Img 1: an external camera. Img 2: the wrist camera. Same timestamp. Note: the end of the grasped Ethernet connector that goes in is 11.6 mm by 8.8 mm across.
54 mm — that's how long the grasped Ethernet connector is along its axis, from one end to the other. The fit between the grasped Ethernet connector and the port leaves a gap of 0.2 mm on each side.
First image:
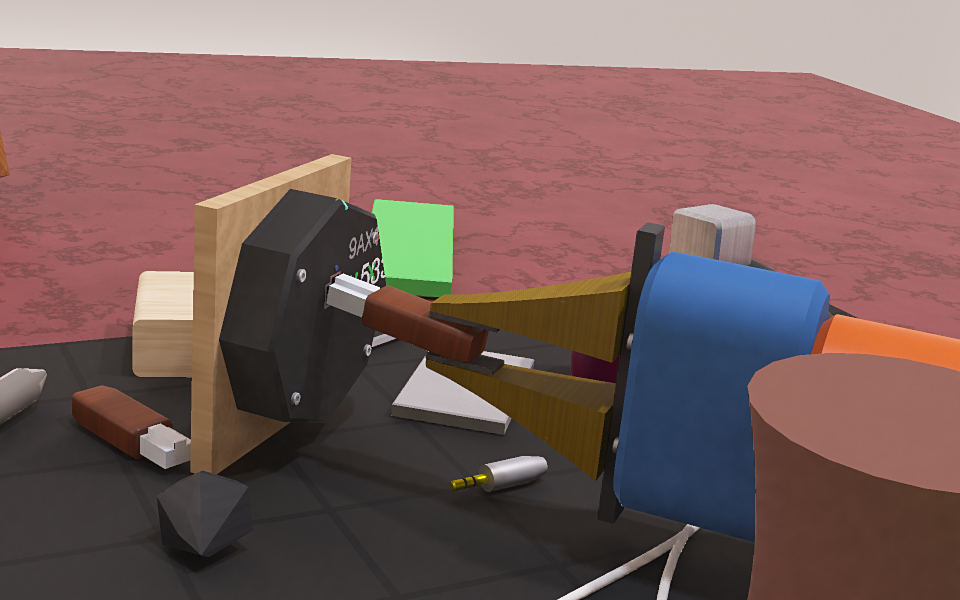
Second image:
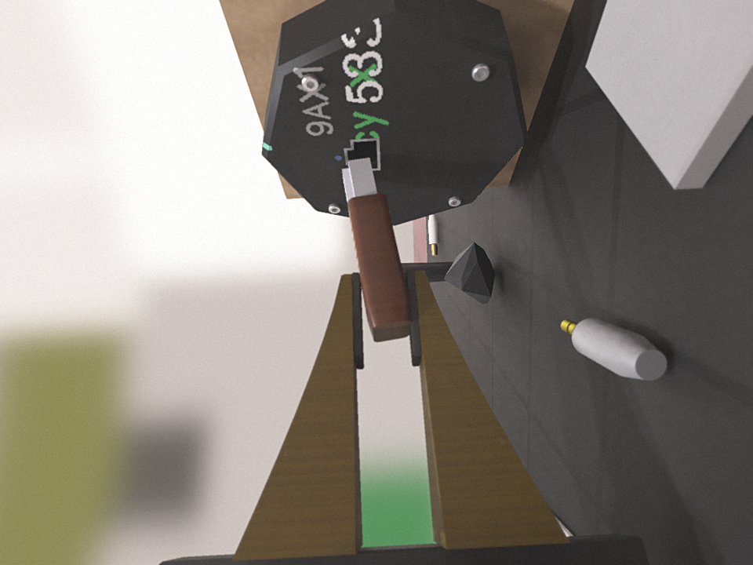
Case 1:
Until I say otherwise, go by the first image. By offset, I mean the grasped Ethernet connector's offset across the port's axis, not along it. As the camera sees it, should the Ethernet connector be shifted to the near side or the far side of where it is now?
the far side

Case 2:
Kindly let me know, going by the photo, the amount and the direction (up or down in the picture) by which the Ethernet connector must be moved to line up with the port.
Down, 1 mm

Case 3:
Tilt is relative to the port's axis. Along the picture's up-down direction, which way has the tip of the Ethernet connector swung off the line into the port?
Upward

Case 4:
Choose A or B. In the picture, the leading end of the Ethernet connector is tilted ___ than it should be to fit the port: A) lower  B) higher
B
